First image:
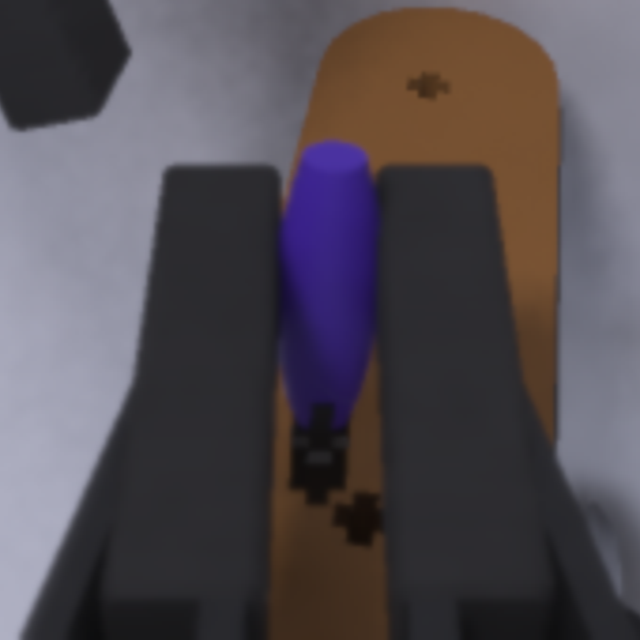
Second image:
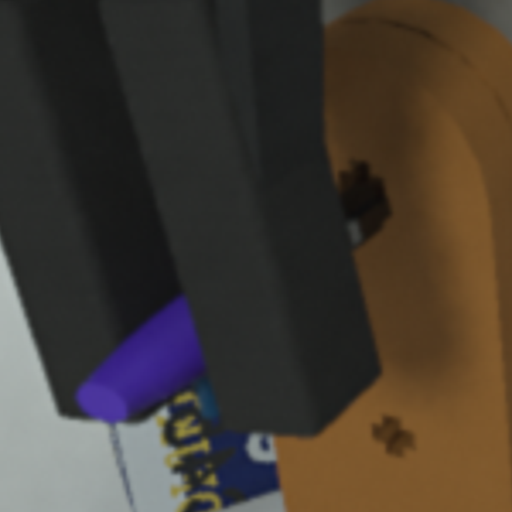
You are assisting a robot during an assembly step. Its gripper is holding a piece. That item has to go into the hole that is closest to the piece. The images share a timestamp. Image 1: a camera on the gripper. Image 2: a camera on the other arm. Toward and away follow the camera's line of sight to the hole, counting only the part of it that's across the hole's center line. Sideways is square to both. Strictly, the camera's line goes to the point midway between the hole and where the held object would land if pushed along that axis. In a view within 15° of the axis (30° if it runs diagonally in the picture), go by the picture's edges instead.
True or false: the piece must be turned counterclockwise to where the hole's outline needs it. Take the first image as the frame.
False

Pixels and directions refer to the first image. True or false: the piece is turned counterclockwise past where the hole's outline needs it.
True

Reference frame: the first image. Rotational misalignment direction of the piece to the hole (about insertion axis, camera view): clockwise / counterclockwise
counterclockwise

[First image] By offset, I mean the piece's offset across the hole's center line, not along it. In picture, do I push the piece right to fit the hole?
Yes

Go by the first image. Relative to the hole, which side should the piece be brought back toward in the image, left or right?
Right

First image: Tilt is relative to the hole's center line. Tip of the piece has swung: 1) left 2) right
1
